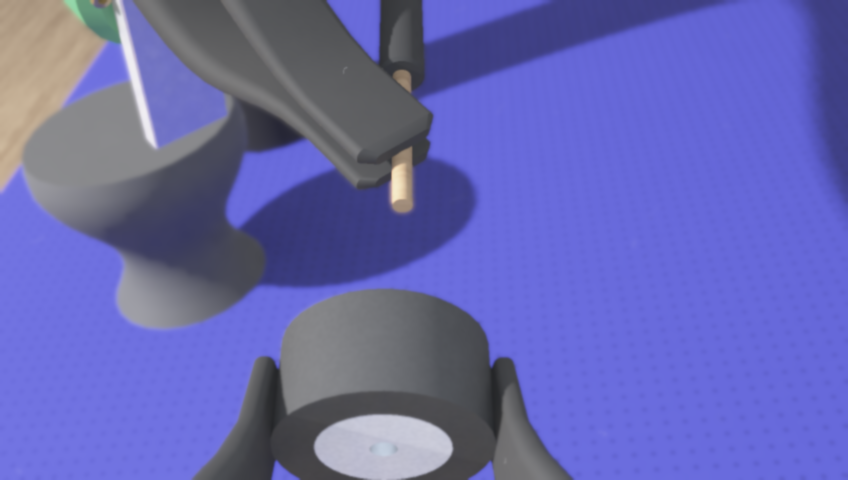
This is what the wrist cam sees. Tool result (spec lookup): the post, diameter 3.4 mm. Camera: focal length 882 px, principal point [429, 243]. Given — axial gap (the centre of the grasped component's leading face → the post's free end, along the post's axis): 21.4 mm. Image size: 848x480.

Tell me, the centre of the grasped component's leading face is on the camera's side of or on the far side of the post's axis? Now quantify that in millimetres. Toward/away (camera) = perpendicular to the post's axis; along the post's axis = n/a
far side, 9.6 mm
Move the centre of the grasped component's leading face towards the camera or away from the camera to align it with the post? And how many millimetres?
towards, 9.6 mm
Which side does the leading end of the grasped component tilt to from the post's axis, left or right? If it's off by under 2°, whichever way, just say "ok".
ok
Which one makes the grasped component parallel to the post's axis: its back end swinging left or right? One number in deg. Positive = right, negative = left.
1
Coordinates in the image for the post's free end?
[402, 205]
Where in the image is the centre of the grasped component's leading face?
[385, 347]
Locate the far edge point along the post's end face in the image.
[402, 212]
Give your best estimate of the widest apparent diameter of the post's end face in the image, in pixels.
21 px
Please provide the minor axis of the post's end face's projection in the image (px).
14 px
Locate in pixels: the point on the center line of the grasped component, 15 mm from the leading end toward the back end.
[383, 433]
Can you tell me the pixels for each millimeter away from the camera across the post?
4.1
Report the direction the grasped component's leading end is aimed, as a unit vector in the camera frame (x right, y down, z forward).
[-0.01, -0.76, 0.65]
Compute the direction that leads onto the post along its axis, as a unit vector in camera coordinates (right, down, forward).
[-0.02, -0.77, 0.63]
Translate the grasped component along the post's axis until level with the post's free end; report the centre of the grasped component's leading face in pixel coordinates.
[386, 242]
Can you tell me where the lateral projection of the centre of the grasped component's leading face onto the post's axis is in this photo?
[402, 312]
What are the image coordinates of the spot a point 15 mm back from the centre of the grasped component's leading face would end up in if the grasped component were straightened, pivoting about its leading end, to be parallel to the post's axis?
[385, 434]
